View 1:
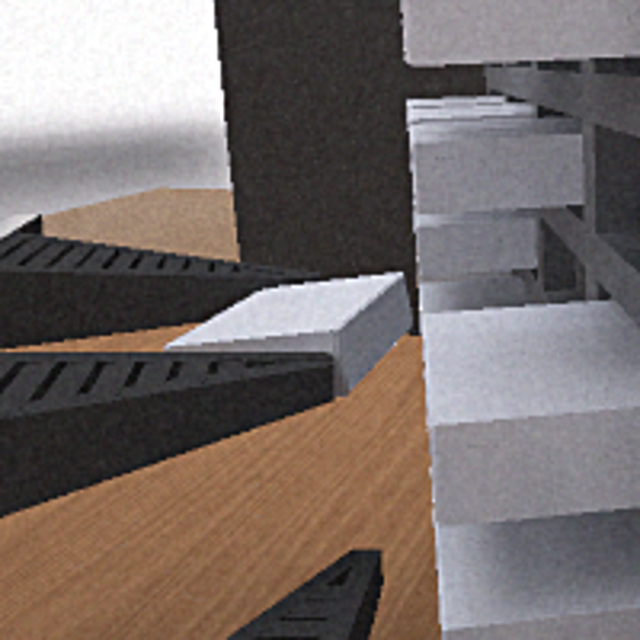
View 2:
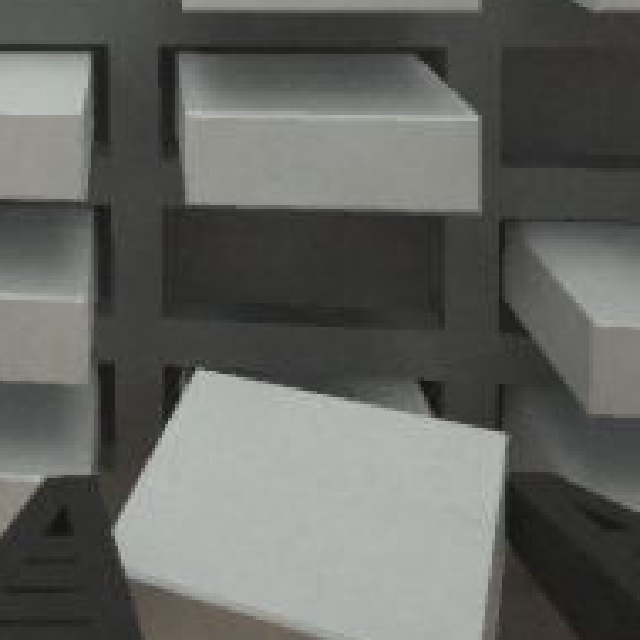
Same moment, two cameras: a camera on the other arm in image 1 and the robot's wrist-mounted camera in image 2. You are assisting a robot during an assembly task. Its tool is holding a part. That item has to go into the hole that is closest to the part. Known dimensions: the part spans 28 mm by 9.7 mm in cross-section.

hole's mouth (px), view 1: (561, 280)
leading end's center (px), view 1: (379, 327)
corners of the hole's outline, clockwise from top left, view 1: (541, 216), (585, 266), (586, 363), (543, 291)
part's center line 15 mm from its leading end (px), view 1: (294, 335)
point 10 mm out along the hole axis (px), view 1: (498, 285)
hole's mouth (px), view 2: (300, 268)
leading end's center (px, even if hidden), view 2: (345, 441)
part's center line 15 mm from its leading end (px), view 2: (311, 549)
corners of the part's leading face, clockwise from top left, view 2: (202, 370), (502, 434), (503, 520), (207, 447)
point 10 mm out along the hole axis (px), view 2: (312, 304)
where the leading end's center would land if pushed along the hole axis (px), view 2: (302, 311)
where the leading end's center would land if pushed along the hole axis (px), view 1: (562, 313)
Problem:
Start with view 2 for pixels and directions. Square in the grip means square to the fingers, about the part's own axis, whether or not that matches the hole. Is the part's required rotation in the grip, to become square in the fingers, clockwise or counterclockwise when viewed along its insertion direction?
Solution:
Clockwise
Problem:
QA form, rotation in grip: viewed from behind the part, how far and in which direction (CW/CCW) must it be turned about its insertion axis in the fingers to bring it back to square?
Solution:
5° CW
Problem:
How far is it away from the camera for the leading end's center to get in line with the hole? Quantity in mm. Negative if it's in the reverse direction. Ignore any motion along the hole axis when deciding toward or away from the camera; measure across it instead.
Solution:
-5.1
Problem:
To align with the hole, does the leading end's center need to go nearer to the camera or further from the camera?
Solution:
nearer
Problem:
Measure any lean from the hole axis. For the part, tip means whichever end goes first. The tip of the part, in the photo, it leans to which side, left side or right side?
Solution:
right
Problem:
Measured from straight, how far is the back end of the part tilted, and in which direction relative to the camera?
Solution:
2°, away from the camera
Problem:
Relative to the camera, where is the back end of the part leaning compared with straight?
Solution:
Away from the camera
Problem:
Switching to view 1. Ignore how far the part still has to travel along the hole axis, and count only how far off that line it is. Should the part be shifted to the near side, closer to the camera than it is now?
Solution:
Yes
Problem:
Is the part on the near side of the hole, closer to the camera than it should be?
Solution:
No
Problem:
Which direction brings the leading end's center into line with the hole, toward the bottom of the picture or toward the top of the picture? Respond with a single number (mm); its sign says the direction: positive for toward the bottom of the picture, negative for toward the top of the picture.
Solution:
-5.1
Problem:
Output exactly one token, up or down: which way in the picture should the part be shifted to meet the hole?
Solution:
up
